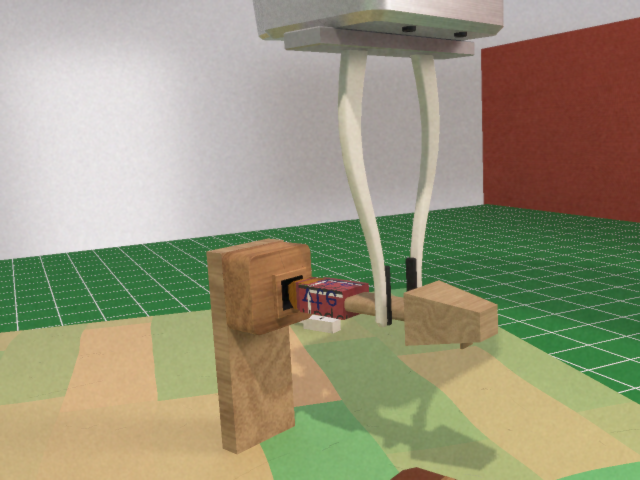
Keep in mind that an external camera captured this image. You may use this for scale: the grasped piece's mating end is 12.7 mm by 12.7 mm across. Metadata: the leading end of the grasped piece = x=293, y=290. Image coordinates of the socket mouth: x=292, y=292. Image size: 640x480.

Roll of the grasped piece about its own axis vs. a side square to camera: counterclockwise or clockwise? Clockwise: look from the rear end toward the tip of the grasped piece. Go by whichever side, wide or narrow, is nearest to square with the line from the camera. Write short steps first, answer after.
Across its tip, its midline runs from x=293, y=284 to x=294, y=297
Square to the camera, that would run from x=294, y=284 to x=292, y=297
So it's rolled about 19° counterclockwise
Final answer: Counterclockwise
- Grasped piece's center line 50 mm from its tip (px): x=377, y=304
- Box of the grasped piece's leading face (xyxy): [288, 282, 299, 299]
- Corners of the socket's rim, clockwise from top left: x=280, y=280, x=302, y=274, x=304, y=304, x=282, y=310
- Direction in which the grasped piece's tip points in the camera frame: [-0.74, -0.07, 0.67]

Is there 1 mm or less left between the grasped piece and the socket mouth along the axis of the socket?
Yes
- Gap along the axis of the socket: 0.2 mm
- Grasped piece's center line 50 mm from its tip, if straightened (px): x=377, y=304
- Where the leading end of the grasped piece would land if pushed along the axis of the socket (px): x=293, y=290
